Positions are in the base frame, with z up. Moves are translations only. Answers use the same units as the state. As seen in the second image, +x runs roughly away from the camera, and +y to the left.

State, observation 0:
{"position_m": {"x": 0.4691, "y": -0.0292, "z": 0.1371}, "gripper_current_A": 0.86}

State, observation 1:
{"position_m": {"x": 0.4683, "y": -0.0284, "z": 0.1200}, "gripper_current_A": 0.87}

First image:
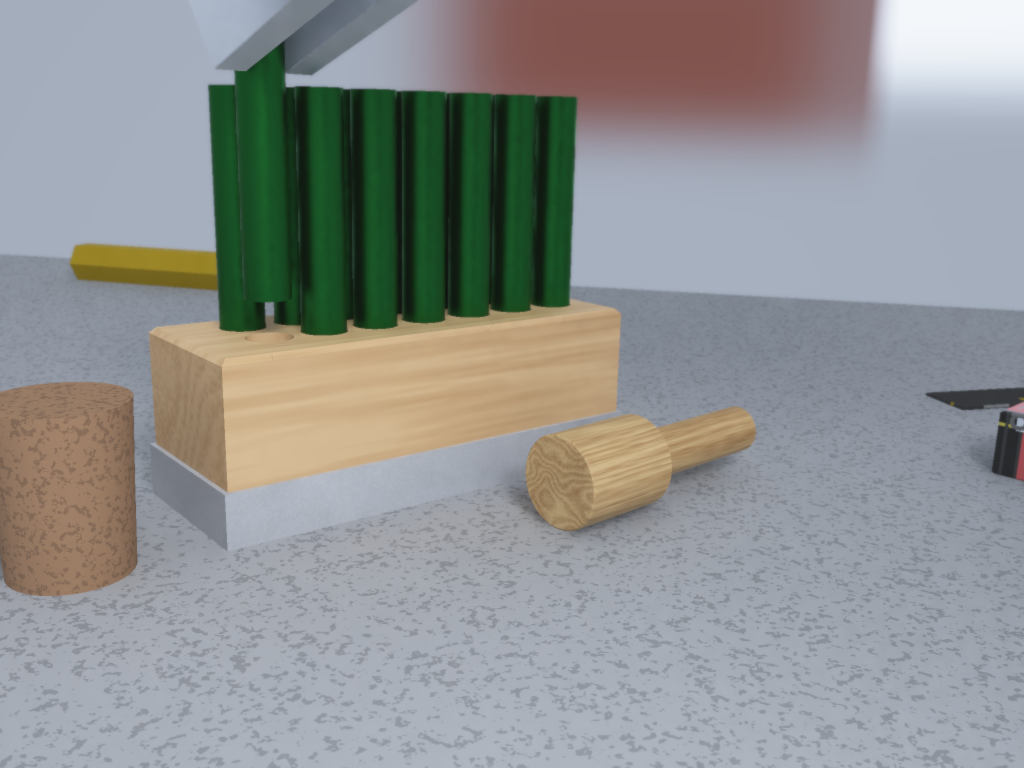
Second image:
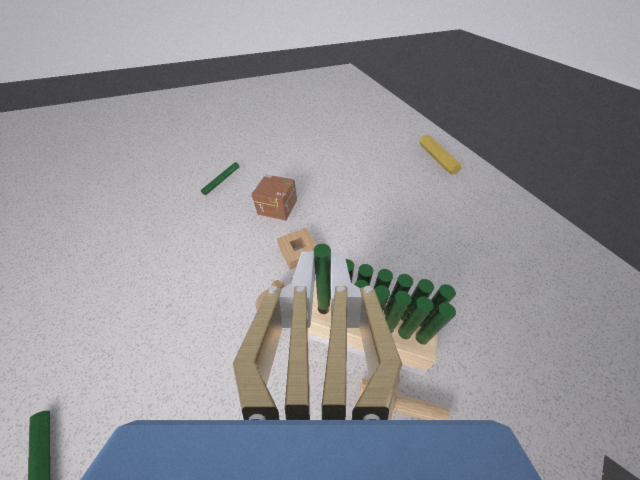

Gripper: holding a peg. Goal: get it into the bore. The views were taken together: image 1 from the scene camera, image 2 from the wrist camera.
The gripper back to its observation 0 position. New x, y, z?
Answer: {"x": 0.4691, "y": -0.0292, "z": 0.1371}
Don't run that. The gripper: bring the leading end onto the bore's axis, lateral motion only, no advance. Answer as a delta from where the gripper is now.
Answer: {"x": -0.0001, "y": 0.0001, "z": 0.0000}
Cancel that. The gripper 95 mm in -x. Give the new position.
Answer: {"x": 0.3733, "y": -0.0284, "z": 0.1200}
